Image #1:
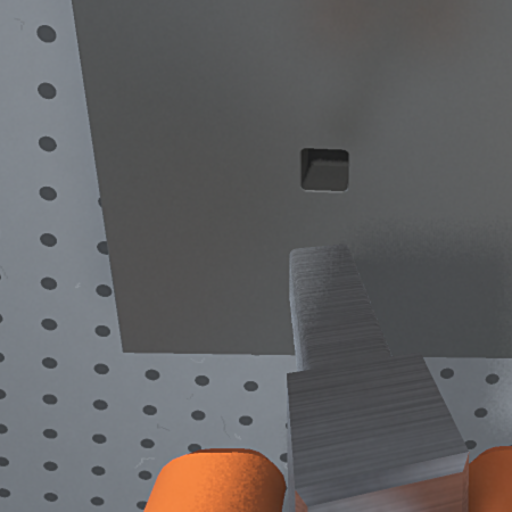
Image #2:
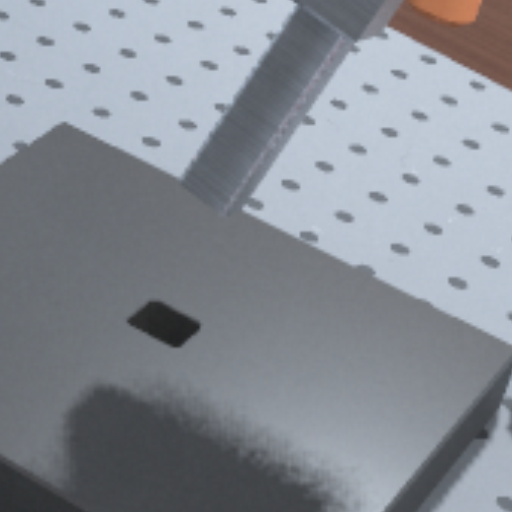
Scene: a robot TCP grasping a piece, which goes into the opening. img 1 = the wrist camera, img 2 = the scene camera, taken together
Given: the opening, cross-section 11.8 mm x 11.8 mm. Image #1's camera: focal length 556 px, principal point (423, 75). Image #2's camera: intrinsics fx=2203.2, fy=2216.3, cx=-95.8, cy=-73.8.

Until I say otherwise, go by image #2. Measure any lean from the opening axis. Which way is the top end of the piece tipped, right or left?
It's tipped right.

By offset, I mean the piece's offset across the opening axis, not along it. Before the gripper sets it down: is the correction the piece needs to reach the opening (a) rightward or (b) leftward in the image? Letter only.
b

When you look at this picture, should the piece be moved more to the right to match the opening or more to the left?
left

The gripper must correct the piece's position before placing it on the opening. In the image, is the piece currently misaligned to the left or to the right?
To the right

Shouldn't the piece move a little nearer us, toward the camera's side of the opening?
No

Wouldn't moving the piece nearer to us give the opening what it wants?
No

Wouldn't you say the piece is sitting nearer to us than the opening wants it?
Yes

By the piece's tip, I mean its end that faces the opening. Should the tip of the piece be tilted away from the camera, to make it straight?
Yes

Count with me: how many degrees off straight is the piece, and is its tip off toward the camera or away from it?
11 degrees, toward the camera.
